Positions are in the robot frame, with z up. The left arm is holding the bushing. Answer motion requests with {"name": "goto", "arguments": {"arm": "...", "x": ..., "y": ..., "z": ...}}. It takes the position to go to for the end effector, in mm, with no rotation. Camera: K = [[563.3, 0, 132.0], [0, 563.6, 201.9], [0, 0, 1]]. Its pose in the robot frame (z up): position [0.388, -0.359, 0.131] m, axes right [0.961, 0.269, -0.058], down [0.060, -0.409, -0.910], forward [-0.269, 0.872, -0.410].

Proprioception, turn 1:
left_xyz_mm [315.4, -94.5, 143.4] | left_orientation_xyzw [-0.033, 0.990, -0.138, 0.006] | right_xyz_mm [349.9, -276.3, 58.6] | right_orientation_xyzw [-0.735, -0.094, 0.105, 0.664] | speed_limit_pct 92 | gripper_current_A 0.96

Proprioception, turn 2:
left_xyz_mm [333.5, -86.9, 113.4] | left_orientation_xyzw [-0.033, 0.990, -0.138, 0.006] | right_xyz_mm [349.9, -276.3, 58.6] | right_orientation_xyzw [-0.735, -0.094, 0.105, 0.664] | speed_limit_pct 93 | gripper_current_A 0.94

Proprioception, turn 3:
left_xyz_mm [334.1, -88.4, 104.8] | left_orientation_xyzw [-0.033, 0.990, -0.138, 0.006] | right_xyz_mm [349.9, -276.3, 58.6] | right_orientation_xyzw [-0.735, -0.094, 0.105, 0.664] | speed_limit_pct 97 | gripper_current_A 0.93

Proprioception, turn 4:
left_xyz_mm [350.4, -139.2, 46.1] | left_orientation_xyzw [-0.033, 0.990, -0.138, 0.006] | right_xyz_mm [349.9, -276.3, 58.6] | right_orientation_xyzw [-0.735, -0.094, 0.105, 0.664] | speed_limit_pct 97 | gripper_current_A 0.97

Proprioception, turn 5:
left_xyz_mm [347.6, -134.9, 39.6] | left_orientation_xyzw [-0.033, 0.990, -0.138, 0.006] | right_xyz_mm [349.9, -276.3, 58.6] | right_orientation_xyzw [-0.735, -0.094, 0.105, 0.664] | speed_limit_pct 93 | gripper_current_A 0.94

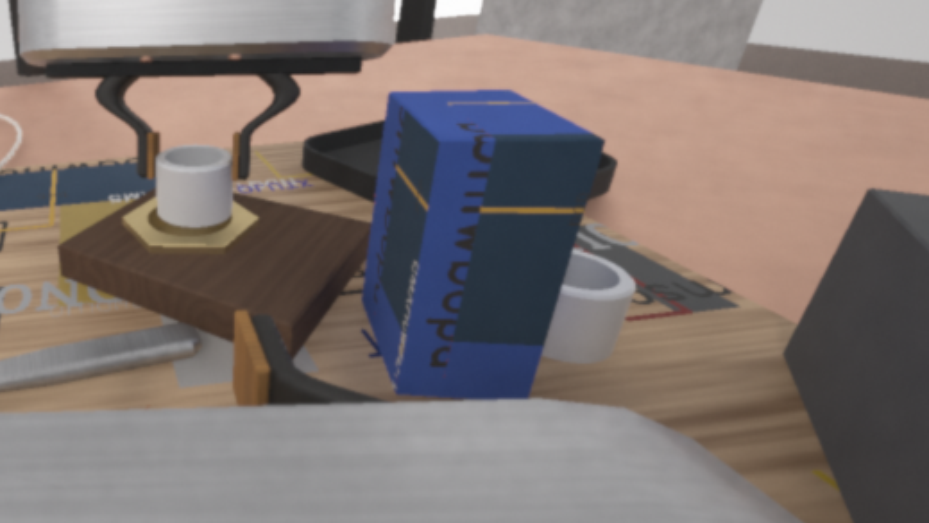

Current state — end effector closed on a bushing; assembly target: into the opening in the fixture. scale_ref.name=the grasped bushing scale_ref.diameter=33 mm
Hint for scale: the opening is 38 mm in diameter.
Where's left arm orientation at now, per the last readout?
[-0.033, 0.990, -0.138, 0.006]
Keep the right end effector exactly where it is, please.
{"name": "goto", "arguments": {"arm": "right", "x": 349.9, "y": -276.3, "z": 58.6}}
